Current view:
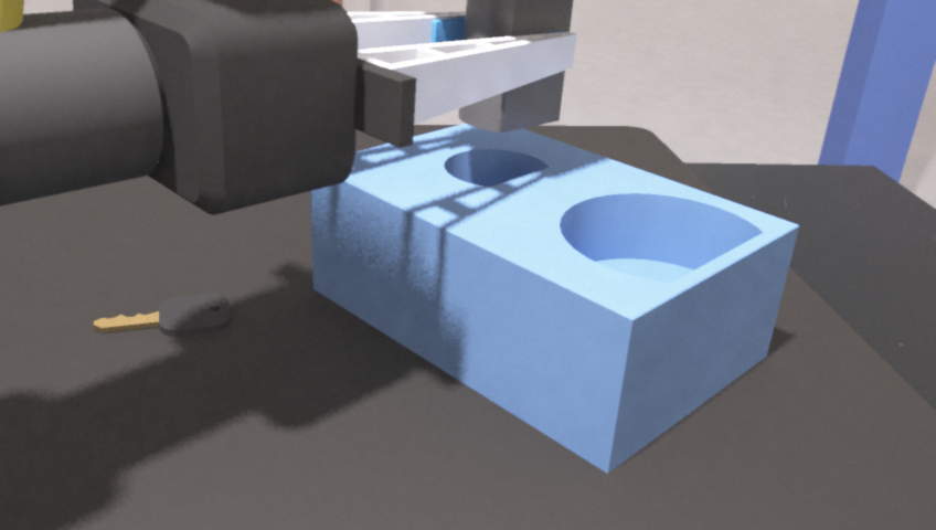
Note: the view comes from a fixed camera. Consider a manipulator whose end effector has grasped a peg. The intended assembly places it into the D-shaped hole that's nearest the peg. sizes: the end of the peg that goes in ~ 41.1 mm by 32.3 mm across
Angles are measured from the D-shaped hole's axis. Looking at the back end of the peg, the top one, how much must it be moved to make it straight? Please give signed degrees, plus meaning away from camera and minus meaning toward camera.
-2.9°

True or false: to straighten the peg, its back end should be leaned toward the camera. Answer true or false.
true

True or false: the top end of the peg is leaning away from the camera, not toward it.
True

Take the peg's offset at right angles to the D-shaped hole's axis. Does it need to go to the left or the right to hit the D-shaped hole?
left

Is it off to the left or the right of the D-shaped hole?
right

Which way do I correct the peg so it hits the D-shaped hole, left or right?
left

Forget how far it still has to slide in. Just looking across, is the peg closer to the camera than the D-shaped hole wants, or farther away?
farther away

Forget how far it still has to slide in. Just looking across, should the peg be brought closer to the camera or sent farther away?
closer

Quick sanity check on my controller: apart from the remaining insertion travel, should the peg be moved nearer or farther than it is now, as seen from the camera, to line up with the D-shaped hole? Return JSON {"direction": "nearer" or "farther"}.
{"direction": "nearer"}
